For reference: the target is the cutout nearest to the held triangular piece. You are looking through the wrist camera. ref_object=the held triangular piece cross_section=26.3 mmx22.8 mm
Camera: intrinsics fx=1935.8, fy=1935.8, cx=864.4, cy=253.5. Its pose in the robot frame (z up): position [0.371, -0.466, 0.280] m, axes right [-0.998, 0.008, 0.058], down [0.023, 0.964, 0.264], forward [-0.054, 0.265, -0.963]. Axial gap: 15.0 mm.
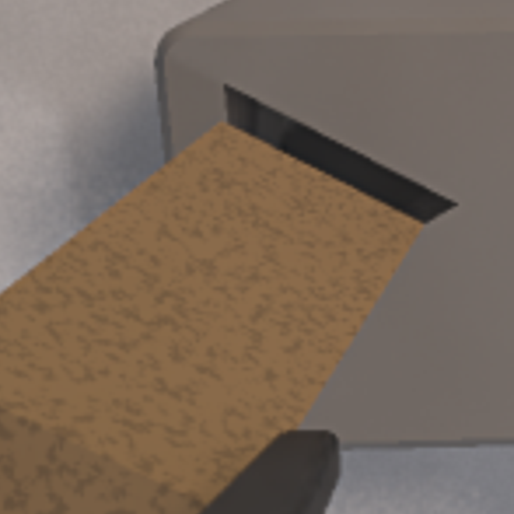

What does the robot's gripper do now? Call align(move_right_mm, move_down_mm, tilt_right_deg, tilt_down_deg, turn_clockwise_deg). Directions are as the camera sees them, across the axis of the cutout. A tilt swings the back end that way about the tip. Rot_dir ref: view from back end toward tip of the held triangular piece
align(-1.6, 1.2, 0, 0, 0)
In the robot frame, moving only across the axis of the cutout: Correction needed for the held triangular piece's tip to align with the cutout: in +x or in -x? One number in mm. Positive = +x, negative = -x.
1.6
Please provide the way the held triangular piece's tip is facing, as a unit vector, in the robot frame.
[0.00, 0.00, -1.00]
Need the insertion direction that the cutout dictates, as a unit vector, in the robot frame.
[0.00, 0.00, -1.00]
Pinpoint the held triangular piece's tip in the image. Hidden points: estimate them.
x=296, y=227
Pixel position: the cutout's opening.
x=310, y=207
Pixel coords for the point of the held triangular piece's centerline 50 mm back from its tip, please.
x=180, y=361
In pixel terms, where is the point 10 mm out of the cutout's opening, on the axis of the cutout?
x=292, y=227
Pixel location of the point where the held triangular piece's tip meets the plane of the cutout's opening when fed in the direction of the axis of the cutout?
x=322, y=198
